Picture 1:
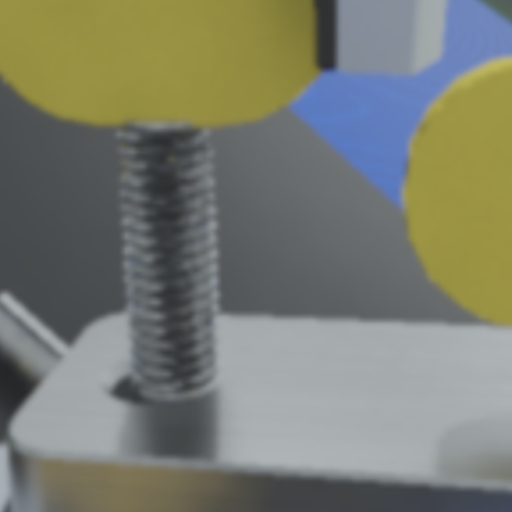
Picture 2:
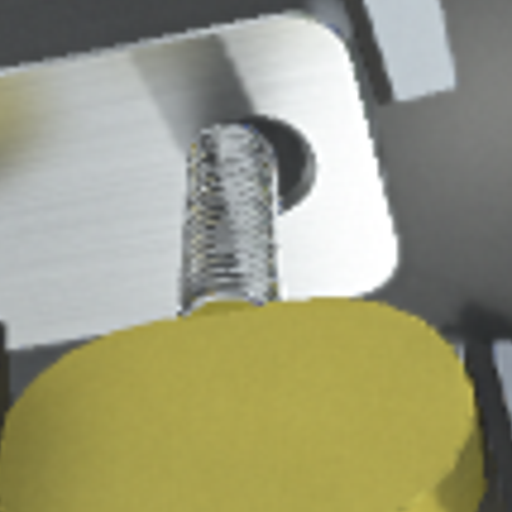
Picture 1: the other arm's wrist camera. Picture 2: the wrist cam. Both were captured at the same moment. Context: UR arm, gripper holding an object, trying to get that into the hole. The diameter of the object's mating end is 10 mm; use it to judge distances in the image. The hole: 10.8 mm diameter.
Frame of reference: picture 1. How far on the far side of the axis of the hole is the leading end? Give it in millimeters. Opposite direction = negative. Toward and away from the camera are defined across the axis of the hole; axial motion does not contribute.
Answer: -2.2
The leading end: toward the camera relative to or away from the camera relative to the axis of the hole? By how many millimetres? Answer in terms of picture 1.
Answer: Toward, 2.2 mm
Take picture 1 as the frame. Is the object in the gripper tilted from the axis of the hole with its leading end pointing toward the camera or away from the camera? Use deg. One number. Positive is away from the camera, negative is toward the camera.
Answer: 1
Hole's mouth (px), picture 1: (158, 377)
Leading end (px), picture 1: (176, 381)
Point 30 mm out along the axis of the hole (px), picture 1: (147, 114)
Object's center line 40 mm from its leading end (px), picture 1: (160, 19)
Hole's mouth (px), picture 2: (256, 167)
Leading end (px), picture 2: (231, 160)
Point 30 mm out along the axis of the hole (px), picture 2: (262, 350)
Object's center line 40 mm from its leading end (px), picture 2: (230, 418)
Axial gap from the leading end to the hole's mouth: 0.4 mm
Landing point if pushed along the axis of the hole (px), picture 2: (231, 158)
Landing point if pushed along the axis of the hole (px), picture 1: (176, 385)
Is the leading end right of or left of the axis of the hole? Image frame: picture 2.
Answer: Left
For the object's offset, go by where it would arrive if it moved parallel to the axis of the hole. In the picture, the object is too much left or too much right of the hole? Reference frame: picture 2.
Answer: Too much left
